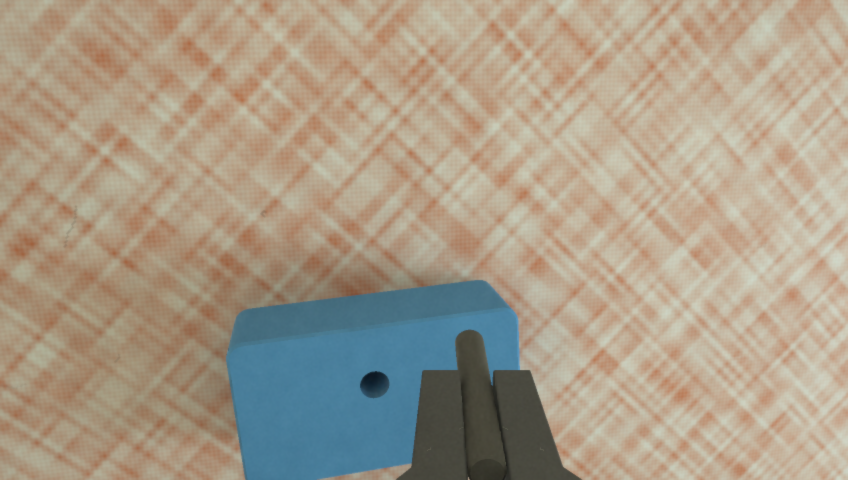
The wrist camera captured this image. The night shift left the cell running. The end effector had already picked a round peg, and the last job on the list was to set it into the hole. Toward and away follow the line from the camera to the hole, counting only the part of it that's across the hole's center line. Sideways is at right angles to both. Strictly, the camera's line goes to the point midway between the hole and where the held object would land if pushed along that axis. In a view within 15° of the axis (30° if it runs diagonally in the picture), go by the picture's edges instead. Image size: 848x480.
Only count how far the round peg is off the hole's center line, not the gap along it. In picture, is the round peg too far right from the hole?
Yes
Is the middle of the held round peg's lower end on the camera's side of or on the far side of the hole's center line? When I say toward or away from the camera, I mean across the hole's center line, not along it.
Camera's side
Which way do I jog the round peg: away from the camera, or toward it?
away
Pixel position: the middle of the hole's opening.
(374, 384)
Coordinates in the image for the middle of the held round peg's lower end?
(469, 341)
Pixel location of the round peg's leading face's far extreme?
(473, 351)
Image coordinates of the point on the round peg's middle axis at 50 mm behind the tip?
(486, 468)
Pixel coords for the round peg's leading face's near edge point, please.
(465, 331)
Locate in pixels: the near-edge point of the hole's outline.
(369, 372)
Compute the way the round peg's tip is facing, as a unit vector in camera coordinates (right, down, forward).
[0.00, -0.33, 0.94]
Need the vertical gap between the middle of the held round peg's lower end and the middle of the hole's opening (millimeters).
10.9 mm
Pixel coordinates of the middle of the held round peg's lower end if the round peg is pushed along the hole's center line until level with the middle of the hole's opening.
(459, 325)
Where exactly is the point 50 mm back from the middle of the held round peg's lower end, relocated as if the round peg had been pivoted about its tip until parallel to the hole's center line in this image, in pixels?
(536, 447)
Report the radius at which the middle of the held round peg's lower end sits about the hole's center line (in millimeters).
28.4 mm
